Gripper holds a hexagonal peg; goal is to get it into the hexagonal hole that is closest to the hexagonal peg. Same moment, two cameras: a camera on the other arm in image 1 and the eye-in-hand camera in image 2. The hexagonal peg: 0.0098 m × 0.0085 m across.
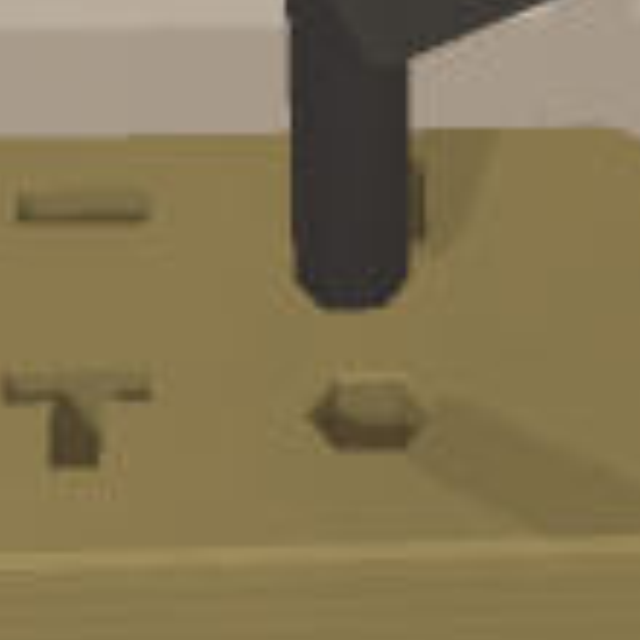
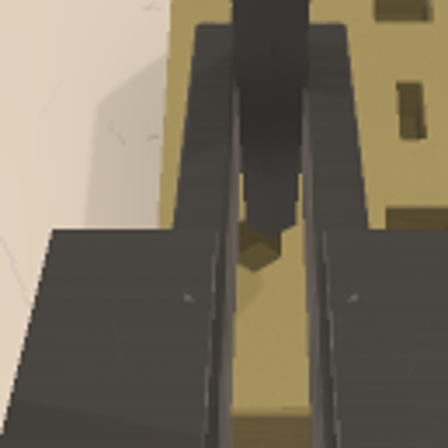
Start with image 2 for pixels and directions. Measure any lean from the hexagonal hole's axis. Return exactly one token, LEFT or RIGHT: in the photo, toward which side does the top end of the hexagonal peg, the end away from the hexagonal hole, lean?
RIGHT

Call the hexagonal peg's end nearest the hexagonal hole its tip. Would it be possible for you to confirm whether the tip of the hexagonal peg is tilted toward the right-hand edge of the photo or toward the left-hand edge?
It is tilted toward the left-hand edge.
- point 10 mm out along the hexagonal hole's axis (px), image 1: (368, 323)
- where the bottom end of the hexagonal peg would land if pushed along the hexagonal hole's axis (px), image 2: (272, 234)
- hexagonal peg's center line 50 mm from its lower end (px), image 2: (270, 69)
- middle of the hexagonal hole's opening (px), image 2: (255, 241)
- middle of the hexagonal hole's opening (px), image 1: (368, 411)
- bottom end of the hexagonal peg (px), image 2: (270, 210)

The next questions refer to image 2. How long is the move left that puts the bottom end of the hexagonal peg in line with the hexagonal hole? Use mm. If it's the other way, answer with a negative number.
3
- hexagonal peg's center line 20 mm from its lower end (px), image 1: (349, 84)
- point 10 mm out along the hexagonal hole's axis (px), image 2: (252, 222)
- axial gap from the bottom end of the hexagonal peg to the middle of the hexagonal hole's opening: 12 mm
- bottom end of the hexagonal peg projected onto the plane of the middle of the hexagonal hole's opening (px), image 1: (354, 387)

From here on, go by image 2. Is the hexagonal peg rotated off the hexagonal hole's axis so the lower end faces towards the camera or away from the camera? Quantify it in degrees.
0 degrees

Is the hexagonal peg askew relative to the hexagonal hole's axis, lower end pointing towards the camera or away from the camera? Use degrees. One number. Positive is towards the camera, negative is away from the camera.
0

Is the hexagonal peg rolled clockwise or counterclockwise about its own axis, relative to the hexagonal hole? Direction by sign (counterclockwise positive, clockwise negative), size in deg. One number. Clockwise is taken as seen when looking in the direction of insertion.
0
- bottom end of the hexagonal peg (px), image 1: (352, 279)

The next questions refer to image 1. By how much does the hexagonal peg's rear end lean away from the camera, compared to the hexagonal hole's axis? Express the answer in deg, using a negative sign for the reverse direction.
2
